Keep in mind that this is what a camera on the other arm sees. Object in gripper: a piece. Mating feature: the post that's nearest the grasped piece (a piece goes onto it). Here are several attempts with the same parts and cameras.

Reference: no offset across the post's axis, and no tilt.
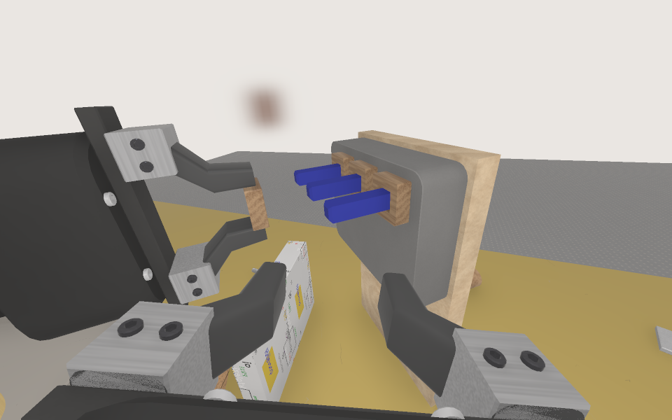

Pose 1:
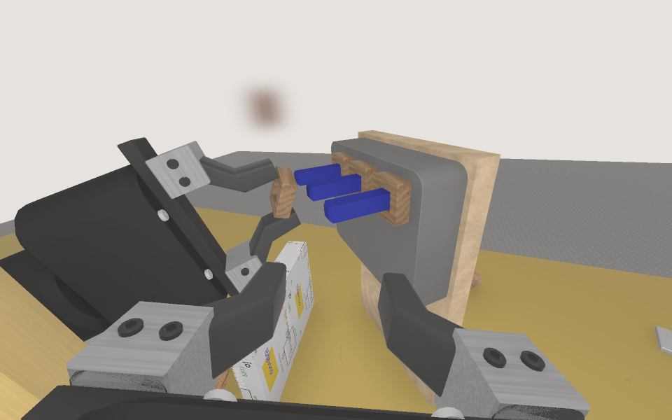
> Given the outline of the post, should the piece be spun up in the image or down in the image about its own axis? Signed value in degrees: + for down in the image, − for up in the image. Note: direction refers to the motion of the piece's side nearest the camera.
-12

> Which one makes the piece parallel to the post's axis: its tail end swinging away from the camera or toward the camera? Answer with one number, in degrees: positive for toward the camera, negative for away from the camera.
-7
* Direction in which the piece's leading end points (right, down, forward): [0.89, 0.08, 0.45]

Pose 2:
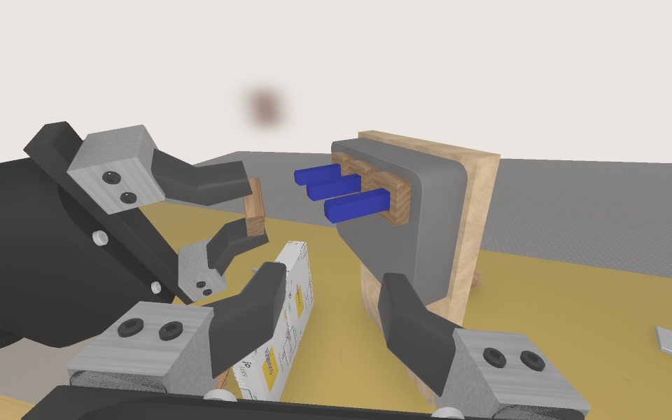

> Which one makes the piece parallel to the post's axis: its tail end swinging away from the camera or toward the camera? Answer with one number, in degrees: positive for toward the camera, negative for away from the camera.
-2
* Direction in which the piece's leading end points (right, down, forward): [0.92, -0.10, 0.37]

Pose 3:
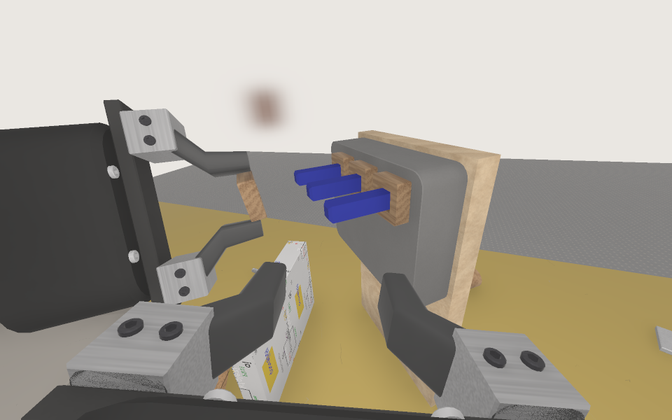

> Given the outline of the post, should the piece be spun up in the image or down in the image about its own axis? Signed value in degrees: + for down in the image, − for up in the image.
2

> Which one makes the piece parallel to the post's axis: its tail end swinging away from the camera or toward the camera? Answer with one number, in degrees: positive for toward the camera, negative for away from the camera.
4
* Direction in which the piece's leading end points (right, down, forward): [0.91, -0.32, 0.25]

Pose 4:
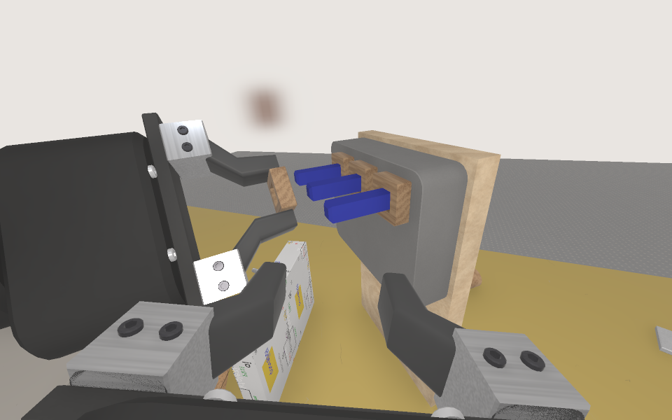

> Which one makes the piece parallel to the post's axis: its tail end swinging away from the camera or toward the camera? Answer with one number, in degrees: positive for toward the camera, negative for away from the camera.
-3
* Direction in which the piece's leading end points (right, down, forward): [0.89, -0.25, 0.37]

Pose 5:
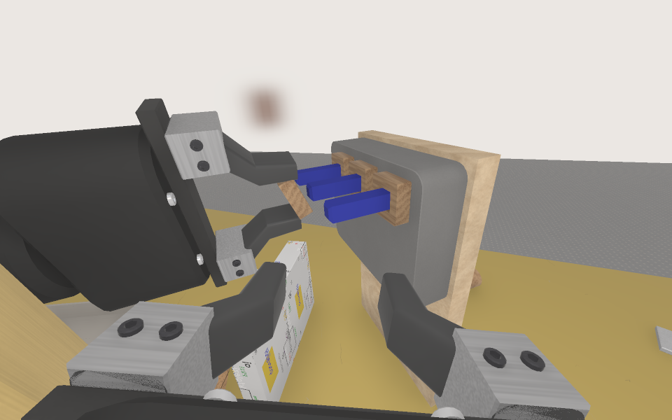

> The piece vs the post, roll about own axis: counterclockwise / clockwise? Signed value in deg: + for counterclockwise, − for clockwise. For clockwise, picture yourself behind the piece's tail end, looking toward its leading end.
7

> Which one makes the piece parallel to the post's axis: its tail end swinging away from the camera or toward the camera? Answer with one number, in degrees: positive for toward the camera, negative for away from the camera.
9
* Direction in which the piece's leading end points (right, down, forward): [0.84, -0.54, 0.12]

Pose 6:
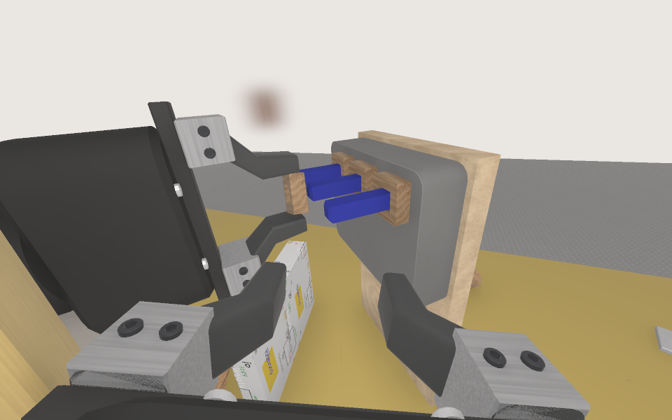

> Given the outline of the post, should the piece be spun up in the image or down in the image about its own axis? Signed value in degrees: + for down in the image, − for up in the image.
19

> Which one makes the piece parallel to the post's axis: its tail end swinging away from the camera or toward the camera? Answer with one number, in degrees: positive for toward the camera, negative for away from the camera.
-2
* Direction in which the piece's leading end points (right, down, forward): [0.92, -0.14, 0.36]

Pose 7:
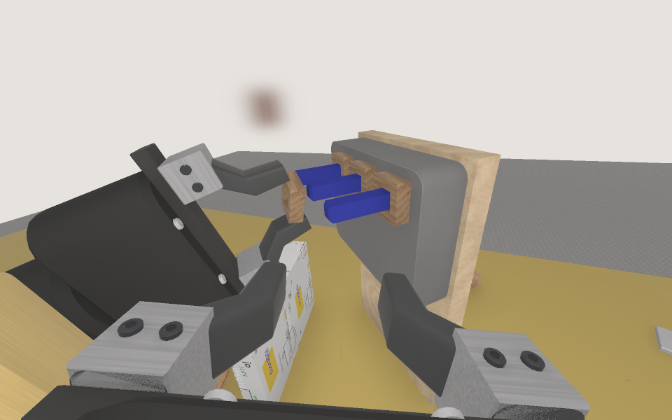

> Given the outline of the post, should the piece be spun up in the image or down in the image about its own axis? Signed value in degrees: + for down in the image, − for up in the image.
-13

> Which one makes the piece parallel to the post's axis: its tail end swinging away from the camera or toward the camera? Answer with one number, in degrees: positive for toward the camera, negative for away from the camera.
-3
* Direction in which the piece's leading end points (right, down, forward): [0.92, -0.10, 0.37]
